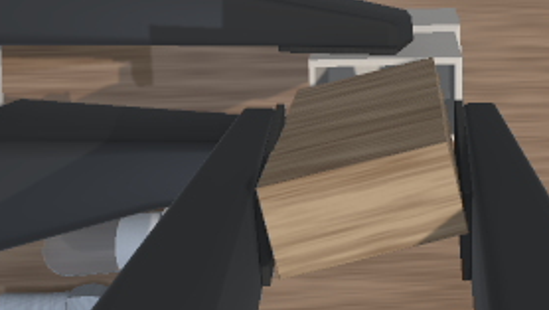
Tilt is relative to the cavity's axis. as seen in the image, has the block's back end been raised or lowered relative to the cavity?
it's been lowered.

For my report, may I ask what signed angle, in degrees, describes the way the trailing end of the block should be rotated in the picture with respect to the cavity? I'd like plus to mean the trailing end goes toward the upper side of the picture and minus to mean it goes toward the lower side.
+2°

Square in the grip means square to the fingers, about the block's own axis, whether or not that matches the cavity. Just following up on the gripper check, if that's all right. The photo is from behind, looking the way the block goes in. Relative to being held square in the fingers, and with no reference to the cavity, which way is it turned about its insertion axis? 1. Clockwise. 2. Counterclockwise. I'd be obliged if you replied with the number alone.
2

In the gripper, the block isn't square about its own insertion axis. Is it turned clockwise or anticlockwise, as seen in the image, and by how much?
anticlockwise, 13°

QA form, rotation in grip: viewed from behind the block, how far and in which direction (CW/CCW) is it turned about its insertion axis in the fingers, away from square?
13° CCW

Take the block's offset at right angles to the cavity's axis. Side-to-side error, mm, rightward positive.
-2.4 mm

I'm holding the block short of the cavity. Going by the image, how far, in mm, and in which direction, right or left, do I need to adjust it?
2.4 mm, right

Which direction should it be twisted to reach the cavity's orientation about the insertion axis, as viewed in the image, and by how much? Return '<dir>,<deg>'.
clockwise,13

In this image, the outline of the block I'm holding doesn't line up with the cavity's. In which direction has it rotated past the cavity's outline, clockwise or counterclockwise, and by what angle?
Counterclockwise, 13°.

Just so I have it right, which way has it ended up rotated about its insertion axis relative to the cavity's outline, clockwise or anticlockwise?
Anticlockwise
